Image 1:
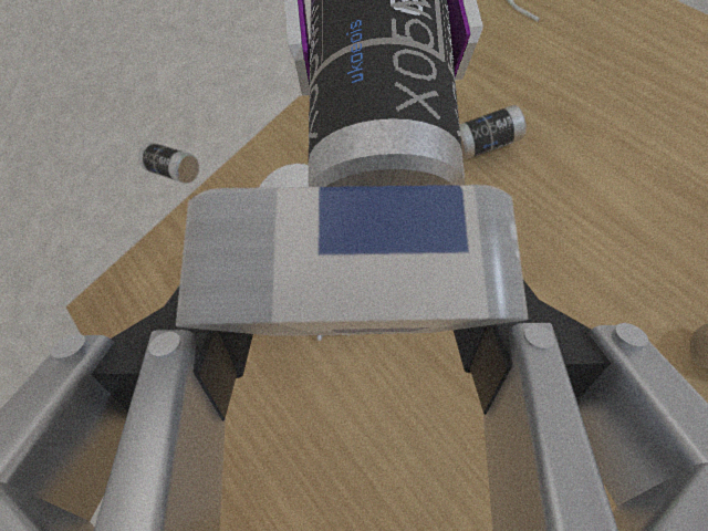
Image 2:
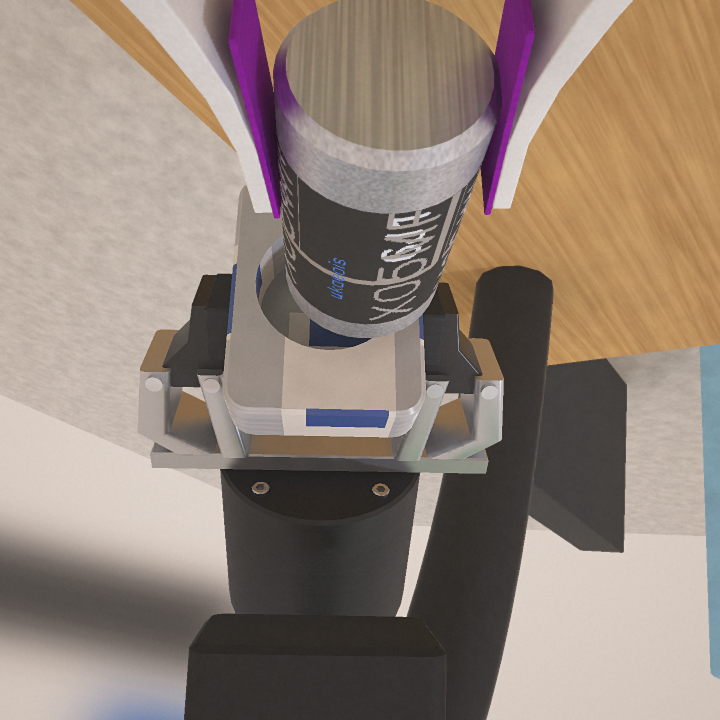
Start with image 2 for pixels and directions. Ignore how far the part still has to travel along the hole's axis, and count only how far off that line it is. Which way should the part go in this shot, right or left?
It should go left.
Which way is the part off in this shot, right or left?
It's off to the right.
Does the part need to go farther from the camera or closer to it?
Farther from the camera, by 2.4 mm.
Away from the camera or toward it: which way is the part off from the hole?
toward
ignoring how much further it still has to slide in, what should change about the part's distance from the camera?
make it farther
